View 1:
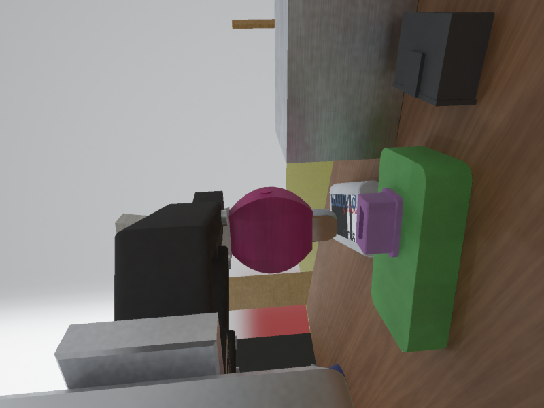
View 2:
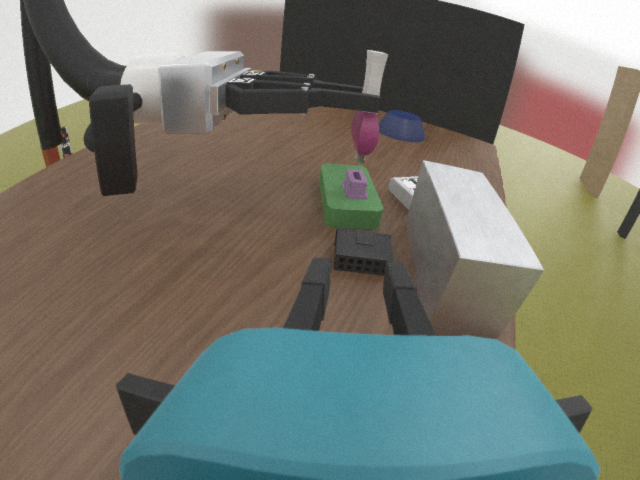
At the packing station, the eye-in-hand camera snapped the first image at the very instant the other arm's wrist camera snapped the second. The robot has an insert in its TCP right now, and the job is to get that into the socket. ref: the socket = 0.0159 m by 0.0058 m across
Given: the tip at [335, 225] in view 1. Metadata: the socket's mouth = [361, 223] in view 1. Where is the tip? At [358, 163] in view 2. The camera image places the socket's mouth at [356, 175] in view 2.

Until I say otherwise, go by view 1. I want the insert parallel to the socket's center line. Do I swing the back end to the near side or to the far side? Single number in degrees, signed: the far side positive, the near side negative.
0
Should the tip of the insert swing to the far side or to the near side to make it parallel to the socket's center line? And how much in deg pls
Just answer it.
0 degrees
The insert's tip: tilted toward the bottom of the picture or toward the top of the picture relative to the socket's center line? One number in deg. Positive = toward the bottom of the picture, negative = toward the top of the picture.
0
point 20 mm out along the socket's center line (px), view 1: [316, 226]
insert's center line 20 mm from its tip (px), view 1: [290, 228]
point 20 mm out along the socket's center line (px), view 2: [360, 153]
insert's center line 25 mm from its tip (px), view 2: [363, 134]
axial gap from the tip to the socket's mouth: 11.7 mm
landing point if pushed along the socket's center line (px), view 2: [356, 175]
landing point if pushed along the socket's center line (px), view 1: [361, 224]
